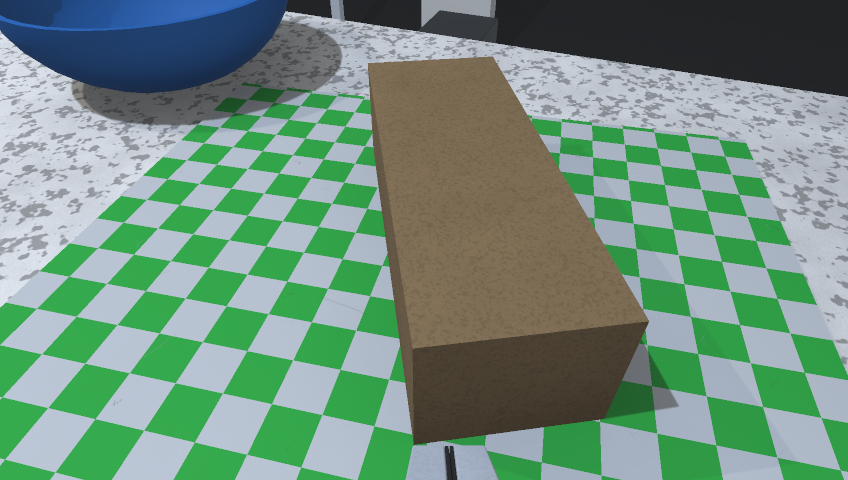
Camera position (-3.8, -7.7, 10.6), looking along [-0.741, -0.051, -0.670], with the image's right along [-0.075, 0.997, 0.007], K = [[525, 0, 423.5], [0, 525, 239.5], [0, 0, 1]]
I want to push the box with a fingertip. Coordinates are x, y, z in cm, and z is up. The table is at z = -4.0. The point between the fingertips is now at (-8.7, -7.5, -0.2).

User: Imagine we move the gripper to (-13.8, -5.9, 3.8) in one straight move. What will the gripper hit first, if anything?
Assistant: Nothing
